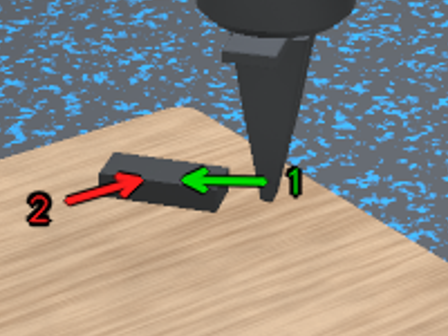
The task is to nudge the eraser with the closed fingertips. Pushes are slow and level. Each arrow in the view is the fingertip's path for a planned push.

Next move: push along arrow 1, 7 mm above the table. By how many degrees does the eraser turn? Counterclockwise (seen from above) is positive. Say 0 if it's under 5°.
0
